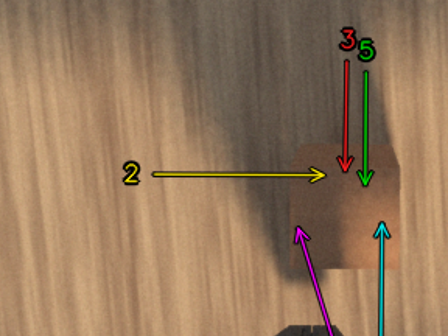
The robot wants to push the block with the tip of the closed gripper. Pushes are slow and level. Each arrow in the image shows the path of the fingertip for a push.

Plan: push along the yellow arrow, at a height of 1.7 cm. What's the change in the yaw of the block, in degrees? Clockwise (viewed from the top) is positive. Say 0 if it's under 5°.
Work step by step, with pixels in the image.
The push goes from (153, 174) to (323, 175).
In the image, it goes mostly right.
The center of mass is at (345, 201). Projected to the push's height, it's at (345, 207).
The push's line passes above the center of mass.
Pushing right, above the center of mass, turns it clockwise.
Answer: 19
